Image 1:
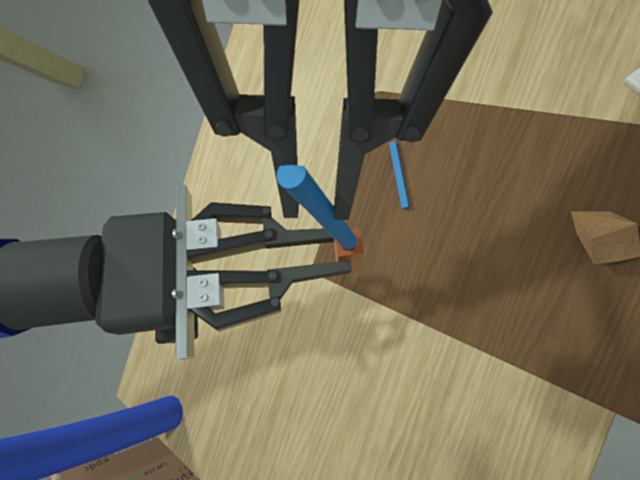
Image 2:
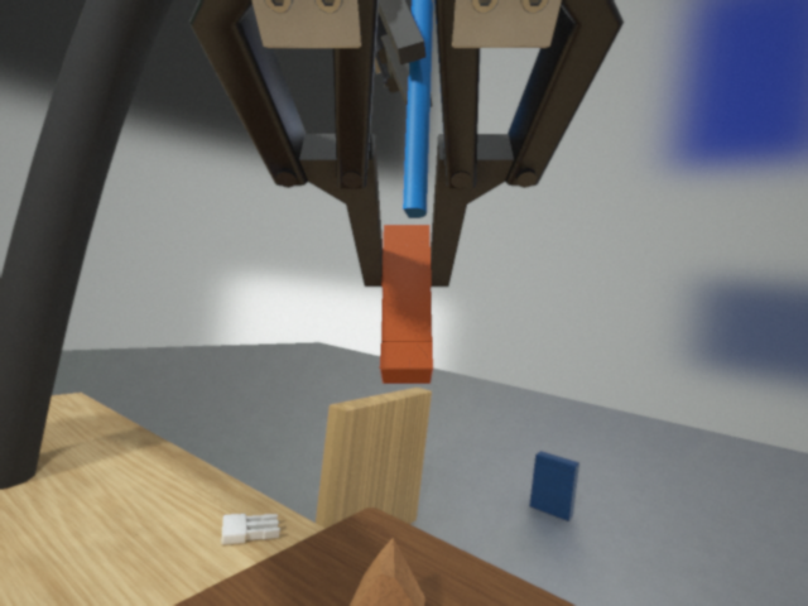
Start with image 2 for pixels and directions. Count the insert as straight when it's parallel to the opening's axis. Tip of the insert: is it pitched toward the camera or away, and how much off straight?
Away, 13°
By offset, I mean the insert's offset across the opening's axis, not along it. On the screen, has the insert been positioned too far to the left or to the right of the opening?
It has been positioned too far to the right.
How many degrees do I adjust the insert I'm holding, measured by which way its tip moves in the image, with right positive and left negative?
2°
